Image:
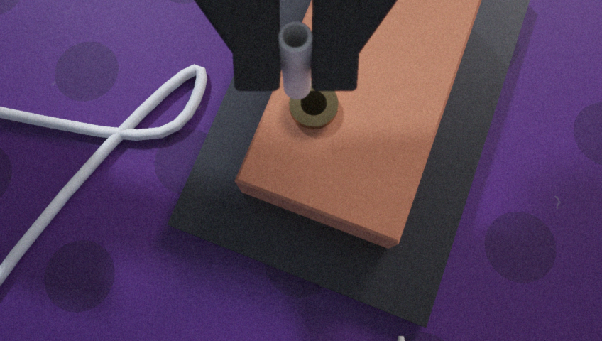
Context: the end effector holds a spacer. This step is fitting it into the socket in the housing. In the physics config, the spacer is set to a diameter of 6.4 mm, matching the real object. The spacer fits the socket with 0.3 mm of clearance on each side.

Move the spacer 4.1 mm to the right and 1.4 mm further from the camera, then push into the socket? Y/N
Yes. It's already straight, so go ahead.
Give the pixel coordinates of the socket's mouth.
(313, 102)
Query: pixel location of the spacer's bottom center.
(297, 86)
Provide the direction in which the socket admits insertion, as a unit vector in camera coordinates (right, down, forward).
[0.02, 0.23, 0.97]
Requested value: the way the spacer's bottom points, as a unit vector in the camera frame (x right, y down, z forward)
[0.02, 0.23, 0.97]
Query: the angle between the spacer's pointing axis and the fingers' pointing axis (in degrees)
46 degrees
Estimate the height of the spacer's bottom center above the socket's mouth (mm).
14.1 mm
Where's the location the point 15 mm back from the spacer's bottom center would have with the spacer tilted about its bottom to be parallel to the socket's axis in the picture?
(296, 58)
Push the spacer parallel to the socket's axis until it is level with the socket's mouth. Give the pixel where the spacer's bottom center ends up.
(297, 107)
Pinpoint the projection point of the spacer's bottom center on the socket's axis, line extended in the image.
(314, 81)
